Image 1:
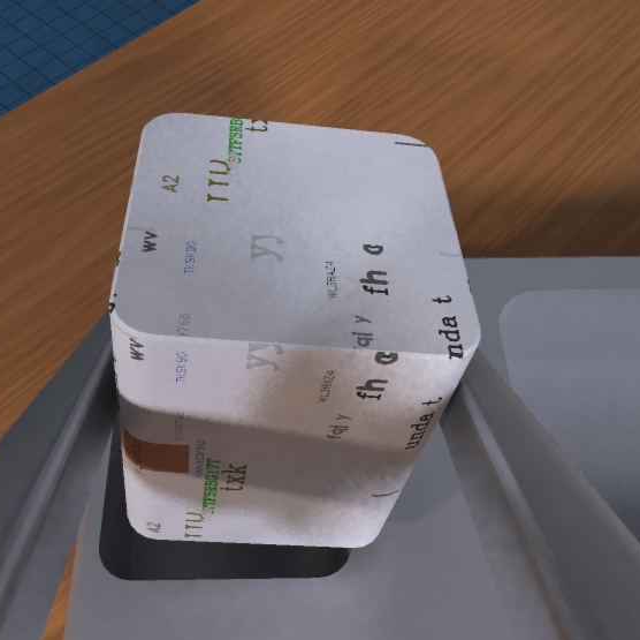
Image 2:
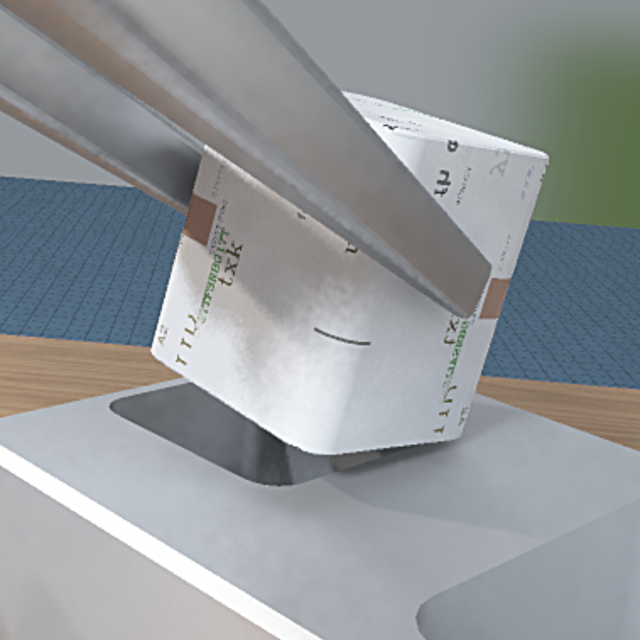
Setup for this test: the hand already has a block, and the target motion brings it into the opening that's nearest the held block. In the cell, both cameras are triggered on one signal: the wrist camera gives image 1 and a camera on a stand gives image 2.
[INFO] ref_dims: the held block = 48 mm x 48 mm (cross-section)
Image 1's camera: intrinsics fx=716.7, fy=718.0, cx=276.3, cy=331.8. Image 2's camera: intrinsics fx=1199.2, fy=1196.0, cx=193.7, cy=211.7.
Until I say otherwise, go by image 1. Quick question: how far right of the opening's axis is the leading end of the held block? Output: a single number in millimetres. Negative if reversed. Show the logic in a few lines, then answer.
Lower end at (257, 432), opening at (227, 457)
Gap along the axis ≈ 7.0 mm
Pushed straight in, it lands at (257, 446)
Its miss has a component of 31.1 px right
Scale that way ≈ 4.73 px/mm
Offset = 31.1 / 4.73 = 6.6 mm
So: 6.6
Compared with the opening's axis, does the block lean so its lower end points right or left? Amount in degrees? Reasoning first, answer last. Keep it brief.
Lower end at (257, 432)
50 mm back along its center line: (289, 255)
If it were straight, that would be at (249, 287)
The difference has a component of 44.7 px right
At about 6.7 px/mm, that's 44.7 / 6.7 = 6.7 mm
Its top leans asin(6.7 / 50) = 8° that way, so its lower end points left
So: 8° left
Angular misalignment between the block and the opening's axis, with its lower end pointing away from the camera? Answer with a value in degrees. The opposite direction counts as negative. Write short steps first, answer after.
Lower end at (257, 432)
50 mm back along its center line: (289, 255)
If it were straight, that would be at (249, 287)
The difference has a component of 31.1 px away from the camera
At about 5.37 px/mm, that's 31.1 / 5.37 = 5.8 mm
Its top leans asin(5.8 / 50) = 7° that way, so its lower end points toward the camera
So: -7
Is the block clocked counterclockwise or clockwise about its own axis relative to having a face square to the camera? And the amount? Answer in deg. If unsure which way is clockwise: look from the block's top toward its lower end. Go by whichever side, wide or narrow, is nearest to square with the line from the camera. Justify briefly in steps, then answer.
Across its lower end, its midline runs from (141, 425) to (369, 439)
Square to the camera, that would run from (144, 411) to (370, 453)
So it's rolled about 8° counterclockwise
So: 8° counterclockwise
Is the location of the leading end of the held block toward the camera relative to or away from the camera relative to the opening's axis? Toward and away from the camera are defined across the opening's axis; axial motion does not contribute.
away
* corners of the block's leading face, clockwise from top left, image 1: (153, 336), (360, 350), (381, 547), (126, 536)
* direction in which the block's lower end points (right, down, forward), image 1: [-0.12, 0.64, 0.76]
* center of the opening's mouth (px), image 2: (270, 419)
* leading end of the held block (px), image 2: (304, 393)
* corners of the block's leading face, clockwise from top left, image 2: (141, 349), (301, 345), (468, 437), (309, 457)
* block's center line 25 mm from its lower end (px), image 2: (339, 274)
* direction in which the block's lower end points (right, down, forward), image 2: [-0.25, 0.95, 0.19]
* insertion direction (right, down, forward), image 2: [-0.08, 0.98, 0.19]
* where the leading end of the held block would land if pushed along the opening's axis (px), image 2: (301, 427)
